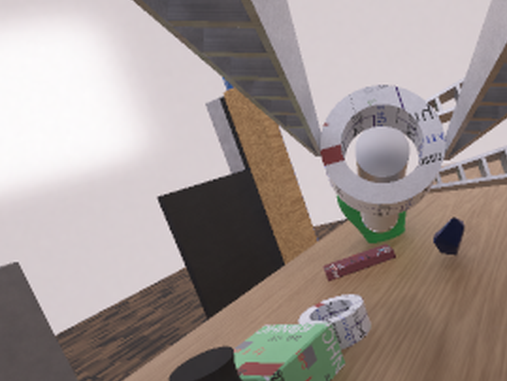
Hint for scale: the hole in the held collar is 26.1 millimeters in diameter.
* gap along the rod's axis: 19 mm
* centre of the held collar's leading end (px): (381, 161)
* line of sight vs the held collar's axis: 20 degrees
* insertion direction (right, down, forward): [0.03, 0.17, 0.99]
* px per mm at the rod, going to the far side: 2.4
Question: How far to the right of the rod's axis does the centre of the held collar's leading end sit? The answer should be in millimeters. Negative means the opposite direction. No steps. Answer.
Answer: 0
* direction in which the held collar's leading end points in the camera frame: [0.03, 0.18, 0.98]
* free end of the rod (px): (382, 150)
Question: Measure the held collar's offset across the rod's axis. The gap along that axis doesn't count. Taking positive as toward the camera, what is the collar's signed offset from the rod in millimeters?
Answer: +11 mm
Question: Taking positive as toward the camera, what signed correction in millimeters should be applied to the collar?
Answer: -11 mm
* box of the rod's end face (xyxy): [355, 124, 409, 177]
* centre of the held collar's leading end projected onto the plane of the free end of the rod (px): (381, 177)
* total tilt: 0 degrees
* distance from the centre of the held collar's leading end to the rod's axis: 11 mm
